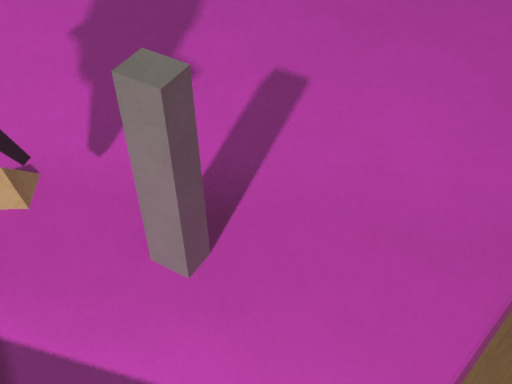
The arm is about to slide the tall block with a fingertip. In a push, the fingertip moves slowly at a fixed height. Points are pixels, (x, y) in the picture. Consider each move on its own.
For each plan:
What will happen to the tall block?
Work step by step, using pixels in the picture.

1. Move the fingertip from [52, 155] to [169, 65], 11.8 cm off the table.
Center of mass: [167, 175]
The push is 11.8 cm up, and the edge of the base is 1.0 cm past the center of mass.
Tipping takes table friction over about 0.1, and most tables have more.
Answer: It starts to tip over.

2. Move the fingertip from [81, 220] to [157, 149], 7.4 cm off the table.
Center of mass: [167, 175]
The push is 7.4 cm up, and the edge of the base is 1.1 cm past the center of mass.
Tipping takes table friction over about 0.1, and most tables have more.
Answer: It starts to tip over.
